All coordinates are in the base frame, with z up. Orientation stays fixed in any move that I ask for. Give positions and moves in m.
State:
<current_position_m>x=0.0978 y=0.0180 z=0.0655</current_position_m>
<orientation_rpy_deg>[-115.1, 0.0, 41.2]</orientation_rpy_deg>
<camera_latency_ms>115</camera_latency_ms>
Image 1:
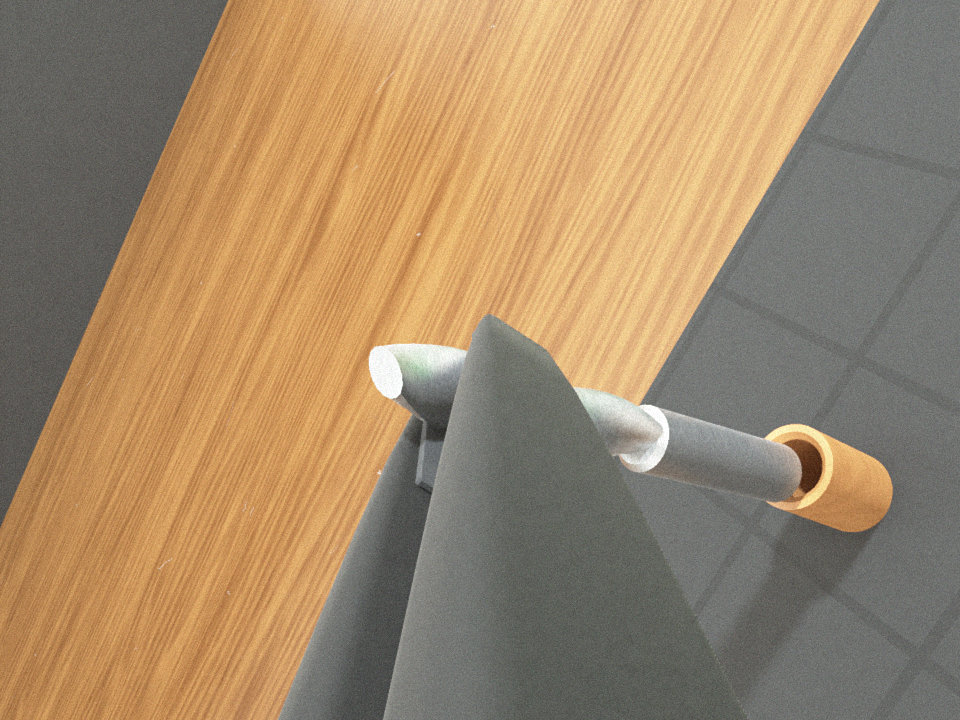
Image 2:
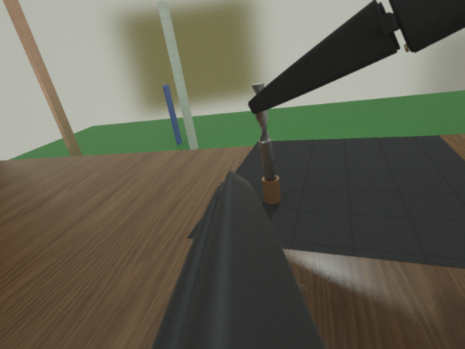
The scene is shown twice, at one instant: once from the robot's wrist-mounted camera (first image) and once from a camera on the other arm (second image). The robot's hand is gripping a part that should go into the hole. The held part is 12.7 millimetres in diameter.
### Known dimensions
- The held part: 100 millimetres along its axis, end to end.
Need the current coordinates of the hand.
x=0.0978 y=0.0180 z=0.0655
